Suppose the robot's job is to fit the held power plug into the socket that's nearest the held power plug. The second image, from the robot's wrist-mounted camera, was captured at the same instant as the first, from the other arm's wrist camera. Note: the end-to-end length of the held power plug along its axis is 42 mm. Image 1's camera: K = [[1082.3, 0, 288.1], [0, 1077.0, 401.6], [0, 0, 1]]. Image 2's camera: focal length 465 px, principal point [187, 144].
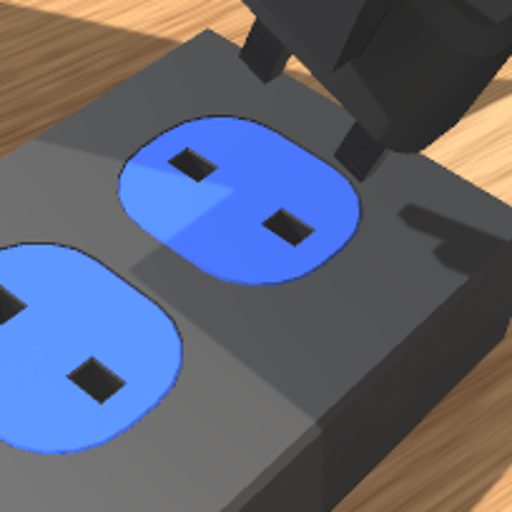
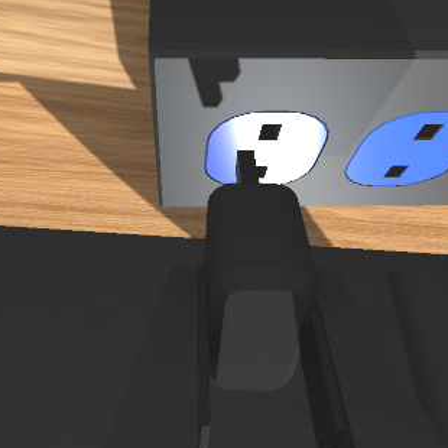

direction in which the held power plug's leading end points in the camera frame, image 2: [0.01, -0.60, 0.80]
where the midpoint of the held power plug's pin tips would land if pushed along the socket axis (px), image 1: [301, 187]

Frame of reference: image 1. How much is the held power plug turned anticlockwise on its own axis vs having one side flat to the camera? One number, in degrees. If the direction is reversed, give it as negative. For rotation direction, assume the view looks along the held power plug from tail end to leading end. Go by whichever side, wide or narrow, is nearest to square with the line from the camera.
-19.1
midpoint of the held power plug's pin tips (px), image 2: [240, 192]
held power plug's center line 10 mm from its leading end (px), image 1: [328, 77]
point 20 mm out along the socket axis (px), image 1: [239, 100]

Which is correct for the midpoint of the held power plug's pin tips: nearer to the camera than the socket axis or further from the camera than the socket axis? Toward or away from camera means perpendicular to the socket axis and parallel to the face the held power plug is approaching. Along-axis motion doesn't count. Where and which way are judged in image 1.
further

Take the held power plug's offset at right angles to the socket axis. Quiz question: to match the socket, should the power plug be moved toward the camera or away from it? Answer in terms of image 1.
Toward it
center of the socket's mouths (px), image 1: [239, 195]
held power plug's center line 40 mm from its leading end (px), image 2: [256, 335]

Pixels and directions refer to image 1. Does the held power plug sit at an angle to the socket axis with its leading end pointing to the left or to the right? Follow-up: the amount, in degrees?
left, 17.3°

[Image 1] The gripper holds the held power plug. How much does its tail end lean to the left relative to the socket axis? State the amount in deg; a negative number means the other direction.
-17.3
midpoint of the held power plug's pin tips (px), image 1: [306, 116]
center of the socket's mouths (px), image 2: [263, 153]
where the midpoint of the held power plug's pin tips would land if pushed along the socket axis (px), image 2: [236, 142]

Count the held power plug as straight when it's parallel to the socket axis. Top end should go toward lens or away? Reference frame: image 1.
away
